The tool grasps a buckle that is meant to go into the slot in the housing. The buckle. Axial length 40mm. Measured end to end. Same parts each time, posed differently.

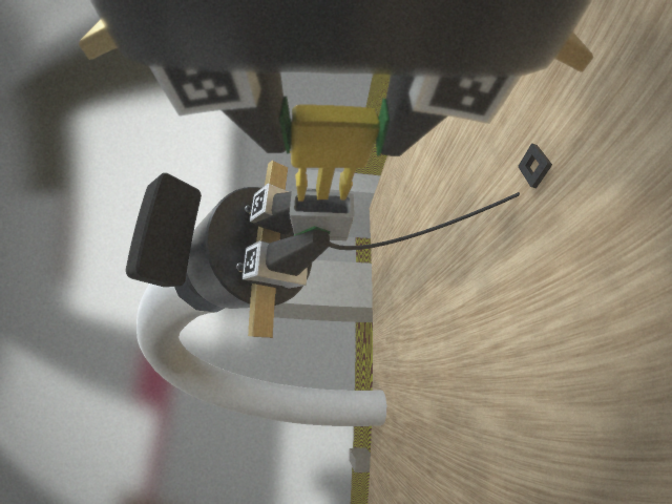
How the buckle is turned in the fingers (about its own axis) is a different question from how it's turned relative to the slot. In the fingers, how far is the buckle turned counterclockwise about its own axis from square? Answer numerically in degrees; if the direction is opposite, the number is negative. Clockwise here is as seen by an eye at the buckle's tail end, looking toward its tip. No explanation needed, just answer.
8
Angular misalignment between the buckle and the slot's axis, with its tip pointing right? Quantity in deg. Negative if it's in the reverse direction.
-5
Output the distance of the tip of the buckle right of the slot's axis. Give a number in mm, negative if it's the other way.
0
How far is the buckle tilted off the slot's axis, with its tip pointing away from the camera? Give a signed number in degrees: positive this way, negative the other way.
-4
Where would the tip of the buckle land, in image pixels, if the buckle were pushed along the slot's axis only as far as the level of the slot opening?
(321, 196)
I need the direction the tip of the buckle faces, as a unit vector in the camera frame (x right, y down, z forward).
[-0.14, 0.39, 0.91]
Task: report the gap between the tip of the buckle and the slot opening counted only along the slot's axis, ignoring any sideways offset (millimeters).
2

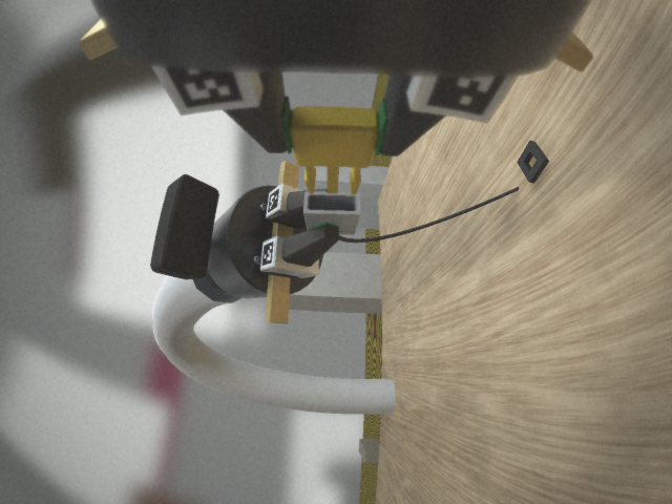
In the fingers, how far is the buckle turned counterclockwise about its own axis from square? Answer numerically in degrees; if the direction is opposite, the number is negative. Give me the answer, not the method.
0
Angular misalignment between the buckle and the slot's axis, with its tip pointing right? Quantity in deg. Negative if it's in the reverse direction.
0
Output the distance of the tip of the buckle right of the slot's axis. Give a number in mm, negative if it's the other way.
0
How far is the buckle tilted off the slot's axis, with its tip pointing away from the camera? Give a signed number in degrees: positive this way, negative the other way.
0
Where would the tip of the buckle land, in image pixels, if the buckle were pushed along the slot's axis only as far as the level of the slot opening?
(332, 202)
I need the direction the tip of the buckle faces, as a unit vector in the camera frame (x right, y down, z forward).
[-0.01, 0.29, 0.96]
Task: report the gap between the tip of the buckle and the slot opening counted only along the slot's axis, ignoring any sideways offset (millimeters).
14

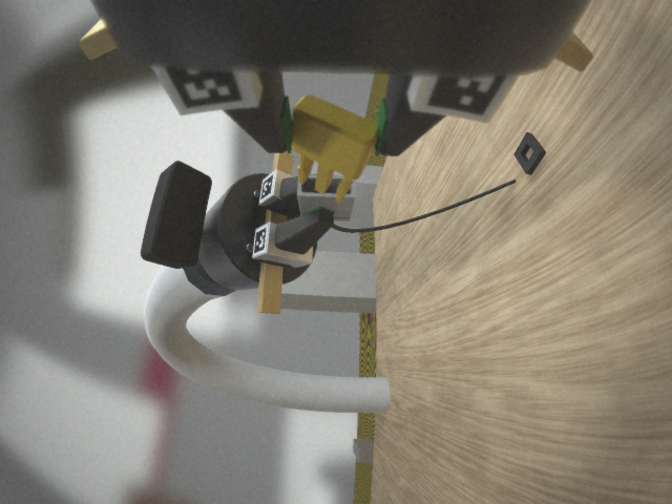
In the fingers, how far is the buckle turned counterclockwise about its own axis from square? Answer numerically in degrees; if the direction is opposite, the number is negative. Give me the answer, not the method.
-26
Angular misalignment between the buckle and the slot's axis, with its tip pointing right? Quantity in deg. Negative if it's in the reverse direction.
-5
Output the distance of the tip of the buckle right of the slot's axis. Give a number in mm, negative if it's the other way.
-2
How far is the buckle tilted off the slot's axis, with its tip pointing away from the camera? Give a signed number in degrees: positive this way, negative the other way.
0
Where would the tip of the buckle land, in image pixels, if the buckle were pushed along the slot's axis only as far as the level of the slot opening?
(322, 196)
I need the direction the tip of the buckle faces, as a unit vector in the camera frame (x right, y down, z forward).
[-0.13, 0.29, 0.95]
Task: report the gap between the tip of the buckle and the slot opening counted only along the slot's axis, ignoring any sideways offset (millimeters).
8

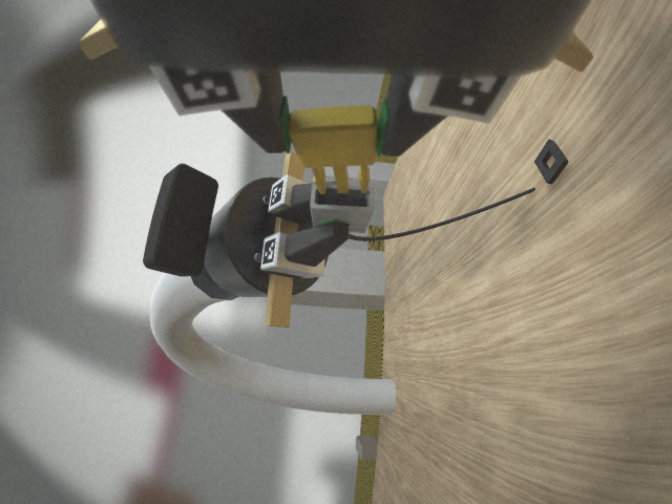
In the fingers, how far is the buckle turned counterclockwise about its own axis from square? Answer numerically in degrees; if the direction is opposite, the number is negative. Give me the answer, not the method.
0
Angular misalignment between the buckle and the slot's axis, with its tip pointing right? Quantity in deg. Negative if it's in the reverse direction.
8
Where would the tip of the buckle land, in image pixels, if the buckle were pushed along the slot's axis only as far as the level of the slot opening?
(343, 188)
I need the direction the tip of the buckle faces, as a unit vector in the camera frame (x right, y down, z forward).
[0.12, 0.28, 0.95]
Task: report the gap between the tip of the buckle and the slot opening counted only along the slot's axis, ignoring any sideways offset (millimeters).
1

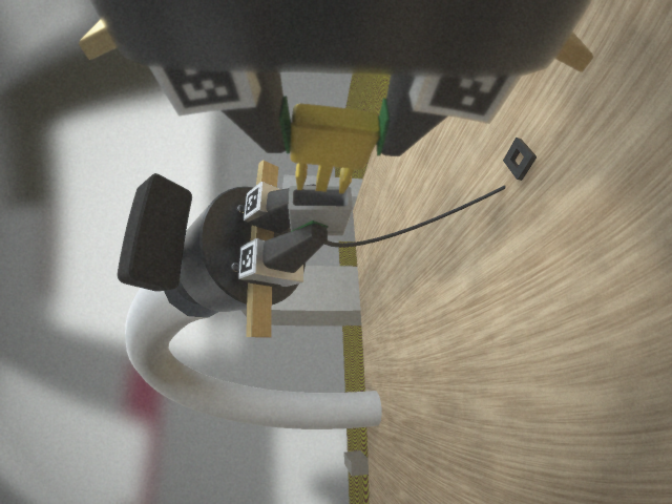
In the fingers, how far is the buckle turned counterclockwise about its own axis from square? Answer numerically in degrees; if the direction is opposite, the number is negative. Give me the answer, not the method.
0
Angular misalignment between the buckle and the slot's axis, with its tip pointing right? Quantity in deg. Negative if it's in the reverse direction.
-3
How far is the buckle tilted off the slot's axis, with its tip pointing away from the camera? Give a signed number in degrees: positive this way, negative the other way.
5
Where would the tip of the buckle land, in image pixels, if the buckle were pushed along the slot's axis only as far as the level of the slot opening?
(320, 187)
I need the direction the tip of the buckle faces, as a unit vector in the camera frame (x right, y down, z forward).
[-0.15, 0.26, 0.95]
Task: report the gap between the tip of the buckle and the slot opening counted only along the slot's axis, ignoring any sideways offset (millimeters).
2

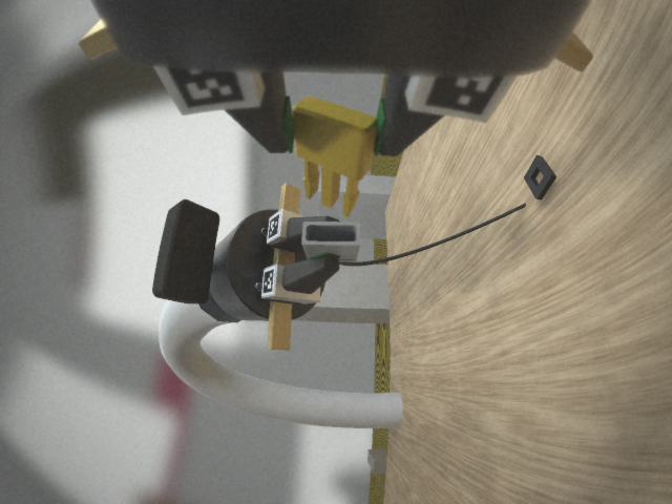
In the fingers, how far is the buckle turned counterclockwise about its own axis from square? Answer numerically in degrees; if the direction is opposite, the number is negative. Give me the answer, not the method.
-29
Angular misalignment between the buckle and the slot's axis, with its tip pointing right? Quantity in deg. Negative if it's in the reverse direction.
-4
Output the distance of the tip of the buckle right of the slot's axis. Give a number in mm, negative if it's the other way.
0
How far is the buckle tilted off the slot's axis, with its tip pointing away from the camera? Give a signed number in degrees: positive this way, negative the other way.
-11
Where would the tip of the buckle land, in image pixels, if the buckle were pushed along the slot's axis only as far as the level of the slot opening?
(331, 219)
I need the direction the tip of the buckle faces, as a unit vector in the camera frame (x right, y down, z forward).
[-0.04, 0.50, 0.86]
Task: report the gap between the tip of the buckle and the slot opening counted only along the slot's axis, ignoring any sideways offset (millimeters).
17

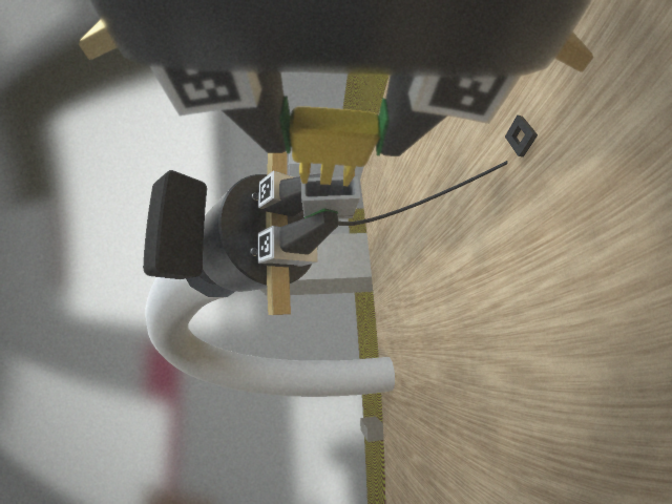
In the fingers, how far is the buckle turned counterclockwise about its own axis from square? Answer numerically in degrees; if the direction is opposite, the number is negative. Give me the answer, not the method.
0
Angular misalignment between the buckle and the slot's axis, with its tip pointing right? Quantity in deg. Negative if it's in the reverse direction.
-3
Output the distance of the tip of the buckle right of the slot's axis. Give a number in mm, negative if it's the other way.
-2
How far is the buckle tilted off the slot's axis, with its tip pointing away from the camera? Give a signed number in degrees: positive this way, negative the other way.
4
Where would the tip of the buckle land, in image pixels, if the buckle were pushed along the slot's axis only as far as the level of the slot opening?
(324, 186)
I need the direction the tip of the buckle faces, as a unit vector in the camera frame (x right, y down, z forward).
[-0.10, 0.15, 0.98]
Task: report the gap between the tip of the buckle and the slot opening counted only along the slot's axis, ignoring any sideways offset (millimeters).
9

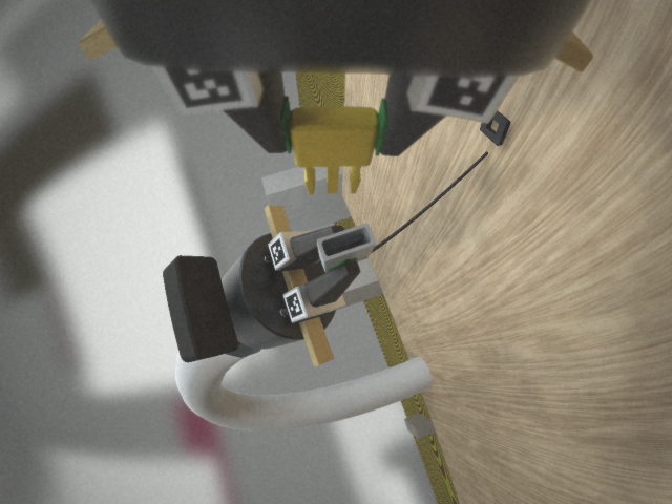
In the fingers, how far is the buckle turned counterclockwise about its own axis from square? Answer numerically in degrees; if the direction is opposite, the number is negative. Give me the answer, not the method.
3
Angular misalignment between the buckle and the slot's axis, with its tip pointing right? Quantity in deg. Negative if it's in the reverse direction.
-1
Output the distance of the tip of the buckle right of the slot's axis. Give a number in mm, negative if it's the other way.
-8
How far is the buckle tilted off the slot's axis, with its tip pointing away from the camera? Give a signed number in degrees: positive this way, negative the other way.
0
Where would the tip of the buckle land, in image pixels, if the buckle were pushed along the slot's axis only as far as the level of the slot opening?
(332, 209)
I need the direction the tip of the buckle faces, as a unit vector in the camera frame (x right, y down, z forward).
[-0.02, 0.29, 0.96]
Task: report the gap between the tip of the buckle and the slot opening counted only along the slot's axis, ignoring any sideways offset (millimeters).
21
